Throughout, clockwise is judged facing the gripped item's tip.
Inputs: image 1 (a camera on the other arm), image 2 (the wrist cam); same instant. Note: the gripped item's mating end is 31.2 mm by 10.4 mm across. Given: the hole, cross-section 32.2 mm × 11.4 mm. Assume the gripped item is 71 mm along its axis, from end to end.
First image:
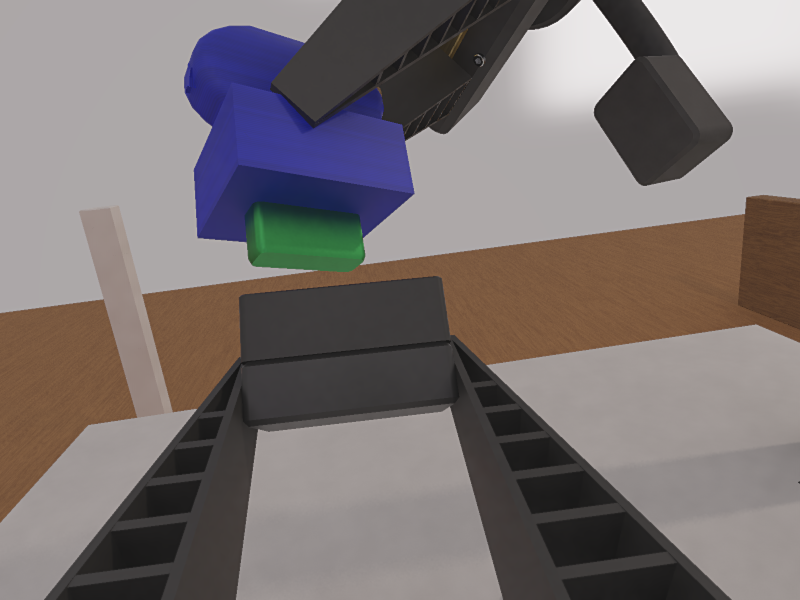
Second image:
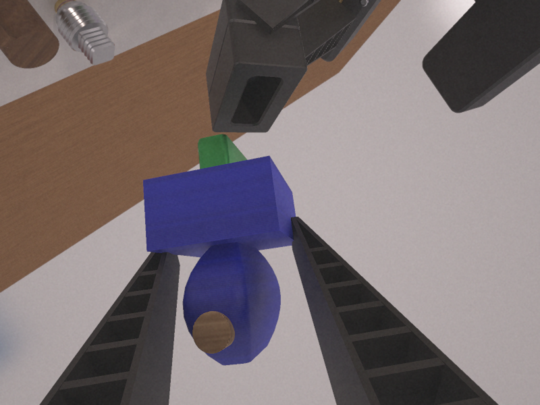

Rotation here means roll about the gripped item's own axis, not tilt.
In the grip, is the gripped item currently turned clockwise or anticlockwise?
clockwise

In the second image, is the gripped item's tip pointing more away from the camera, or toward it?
away

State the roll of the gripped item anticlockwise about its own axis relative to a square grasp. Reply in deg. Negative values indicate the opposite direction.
-15
